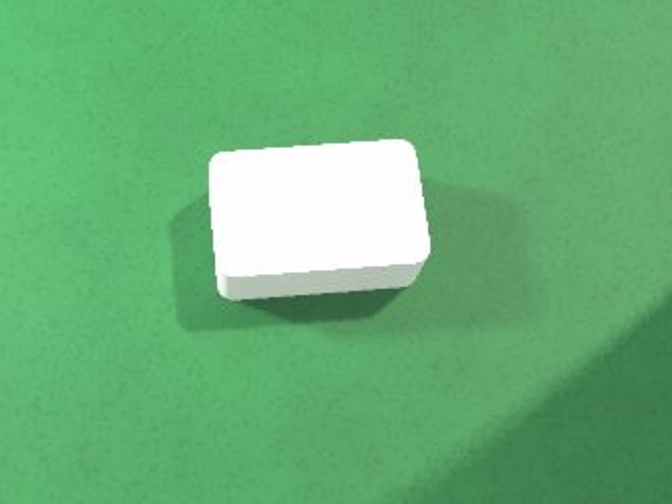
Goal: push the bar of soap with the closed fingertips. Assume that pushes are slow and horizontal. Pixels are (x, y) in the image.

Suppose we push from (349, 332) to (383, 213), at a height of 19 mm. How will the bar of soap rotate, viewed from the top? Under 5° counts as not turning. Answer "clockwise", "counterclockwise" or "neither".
counterclockwise
